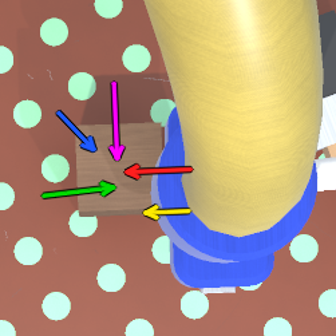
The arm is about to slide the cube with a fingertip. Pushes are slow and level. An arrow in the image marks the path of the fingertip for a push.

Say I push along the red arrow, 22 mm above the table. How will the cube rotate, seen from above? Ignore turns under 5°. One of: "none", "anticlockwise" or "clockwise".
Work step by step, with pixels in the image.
The push goes from [190, 169] to [126, 172].
In the image, it goes mostly left.
The center of mass is at [118, 171].
The push's line passes through the center of mass.
Pushing left, through the center of mass, slides it with almost no turn.
Answer: none
